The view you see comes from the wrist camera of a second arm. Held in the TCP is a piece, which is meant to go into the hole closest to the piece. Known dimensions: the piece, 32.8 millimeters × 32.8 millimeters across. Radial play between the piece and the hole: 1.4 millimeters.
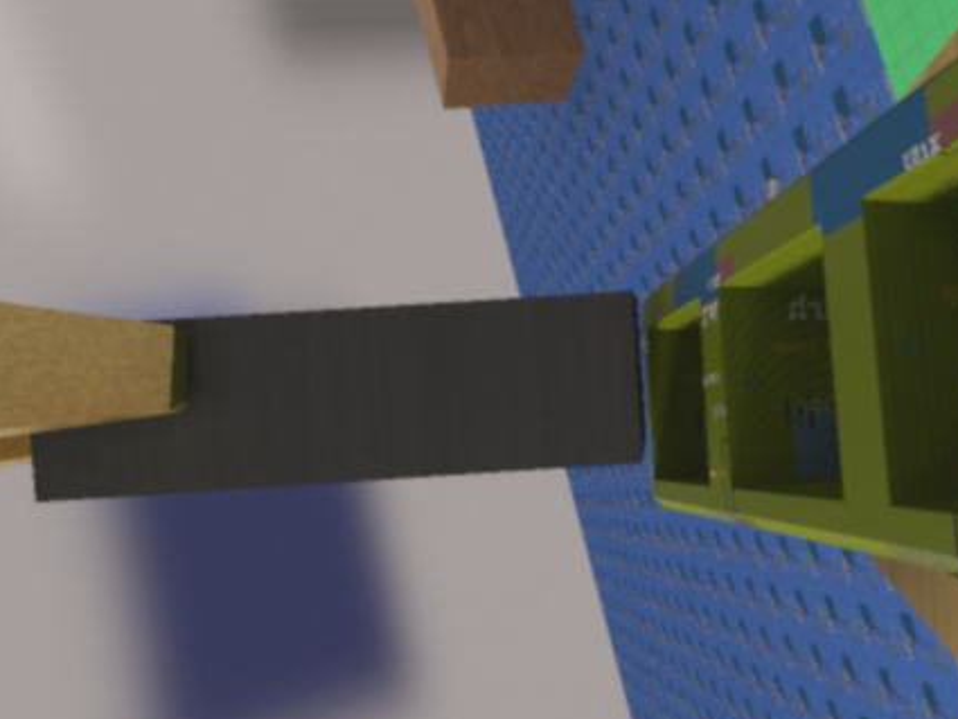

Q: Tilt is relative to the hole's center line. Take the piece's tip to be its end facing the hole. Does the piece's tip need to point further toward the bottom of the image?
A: Yes
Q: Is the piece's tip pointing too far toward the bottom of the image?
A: No
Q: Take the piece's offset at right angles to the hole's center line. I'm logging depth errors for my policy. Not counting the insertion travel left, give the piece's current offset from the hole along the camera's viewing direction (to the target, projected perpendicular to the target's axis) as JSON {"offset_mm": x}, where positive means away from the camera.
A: {"offset_mm": 3.0}
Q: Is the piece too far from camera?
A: Yes
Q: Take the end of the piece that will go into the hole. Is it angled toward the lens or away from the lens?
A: Toward the lens
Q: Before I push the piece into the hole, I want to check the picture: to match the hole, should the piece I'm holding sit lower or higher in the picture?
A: lower
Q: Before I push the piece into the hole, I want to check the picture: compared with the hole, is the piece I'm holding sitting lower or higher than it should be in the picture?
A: higher
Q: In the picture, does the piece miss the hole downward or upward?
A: It misses upward in the picture.
